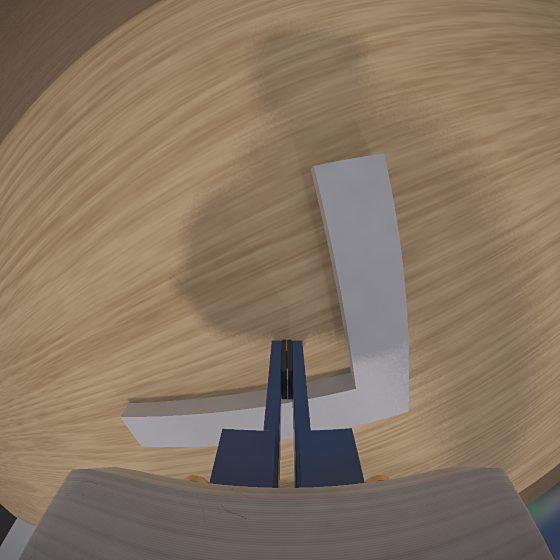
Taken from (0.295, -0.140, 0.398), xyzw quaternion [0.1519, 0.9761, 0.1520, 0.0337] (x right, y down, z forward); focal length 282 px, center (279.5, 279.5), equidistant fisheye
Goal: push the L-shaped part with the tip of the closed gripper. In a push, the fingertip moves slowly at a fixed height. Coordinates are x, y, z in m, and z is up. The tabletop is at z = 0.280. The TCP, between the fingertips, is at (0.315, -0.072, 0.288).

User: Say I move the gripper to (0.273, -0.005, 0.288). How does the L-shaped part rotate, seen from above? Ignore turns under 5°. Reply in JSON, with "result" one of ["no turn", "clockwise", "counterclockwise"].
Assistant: {"result": "clockwise"}
